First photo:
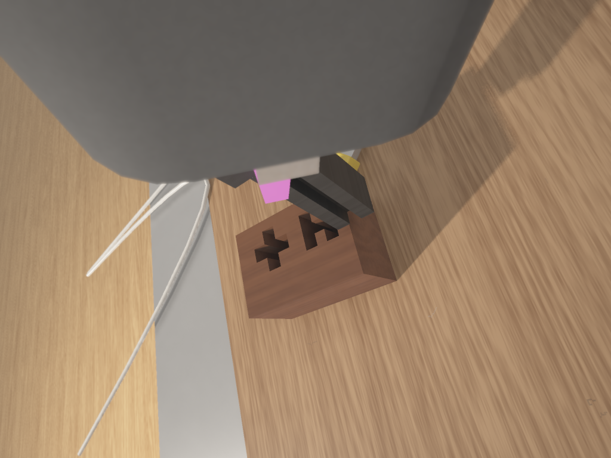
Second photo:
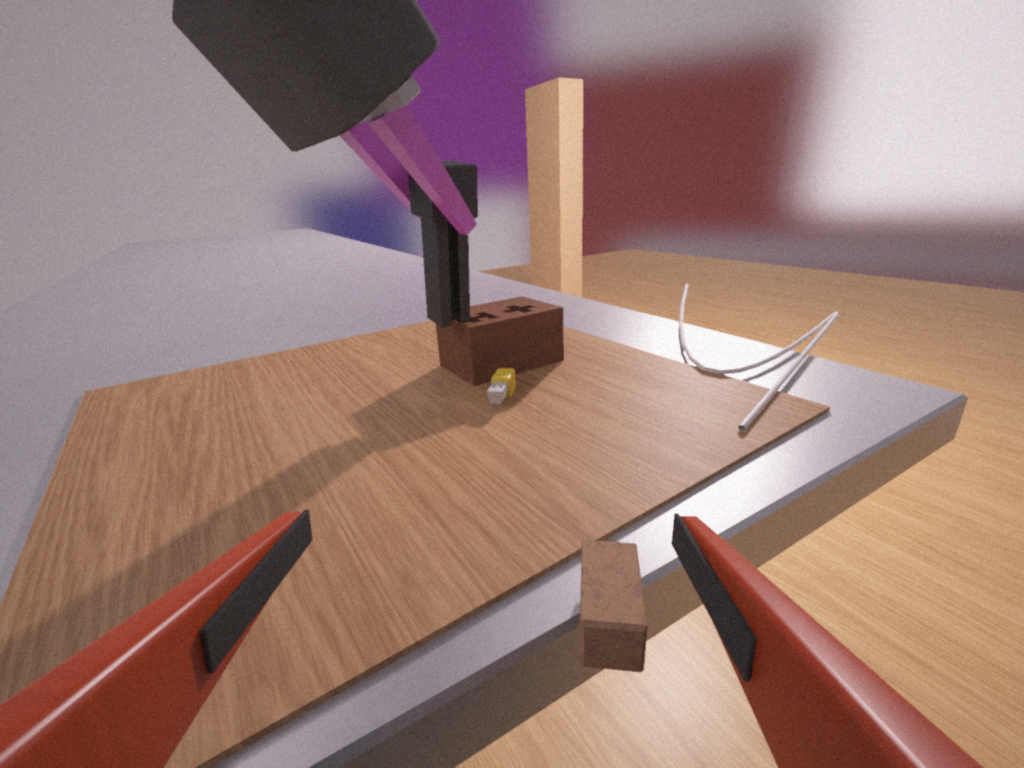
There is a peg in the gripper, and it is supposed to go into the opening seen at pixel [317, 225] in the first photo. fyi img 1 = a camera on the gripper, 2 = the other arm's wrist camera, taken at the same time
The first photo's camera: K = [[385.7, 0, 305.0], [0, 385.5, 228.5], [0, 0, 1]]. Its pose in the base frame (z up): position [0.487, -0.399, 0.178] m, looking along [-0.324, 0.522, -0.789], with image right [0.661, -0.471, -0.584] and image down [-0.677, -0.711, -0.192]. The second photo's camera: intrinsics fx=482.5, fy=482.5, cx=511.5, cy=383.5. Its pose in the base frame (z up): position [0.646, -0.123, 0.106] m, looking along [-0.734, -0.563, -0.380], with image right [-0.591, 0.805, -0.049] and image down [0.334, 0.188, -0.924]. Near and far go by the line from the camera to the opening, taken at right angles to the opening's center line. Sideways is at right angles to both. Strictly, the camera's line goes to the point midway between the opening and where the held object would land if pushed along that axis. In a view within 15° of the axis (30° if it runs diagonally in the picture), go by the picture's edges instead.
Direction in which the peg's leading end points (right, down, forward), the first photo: [0.60, 0.31, 0.73]
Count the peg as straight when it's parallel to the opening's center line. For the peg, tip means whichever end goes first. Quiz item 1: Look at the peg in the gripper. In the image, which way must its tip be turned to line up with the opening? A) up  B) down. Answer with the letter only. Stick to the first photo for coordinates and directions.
A
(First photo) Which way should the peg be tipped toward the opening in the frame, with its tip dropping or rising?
rising
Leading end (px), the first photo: (351,203)
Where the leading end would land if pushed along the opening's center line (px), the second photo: (449,323)
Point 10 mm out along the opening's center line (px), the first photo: (305,220)
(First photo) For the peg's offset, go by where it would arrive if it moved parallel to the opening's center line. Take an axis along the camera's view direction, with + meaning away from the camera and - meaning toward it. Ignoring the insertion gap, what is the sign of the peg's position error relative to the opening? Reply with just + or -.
-
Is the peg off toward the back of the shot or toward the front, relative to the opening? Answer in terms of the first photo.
Toward the front
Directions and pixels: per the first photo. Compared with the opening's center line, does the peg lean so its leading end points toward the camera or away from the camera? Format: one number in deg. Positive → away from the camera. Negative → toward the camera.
-5
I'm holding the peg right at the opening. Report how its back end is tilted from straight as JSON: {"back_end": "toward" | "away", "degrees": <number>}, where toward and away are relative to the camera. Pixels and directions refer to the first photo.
{"back_end": "away", "degrees": 5}
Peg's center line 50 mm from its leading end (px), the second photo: (444,229)
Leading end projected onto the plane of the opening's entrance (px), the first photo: (354,204)
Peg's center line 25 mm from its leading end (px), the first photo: (317,179)
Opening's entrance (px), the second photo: (478,317)
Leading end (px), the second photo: (448,319)
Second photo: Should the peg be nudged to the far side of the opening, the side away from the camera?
Yes
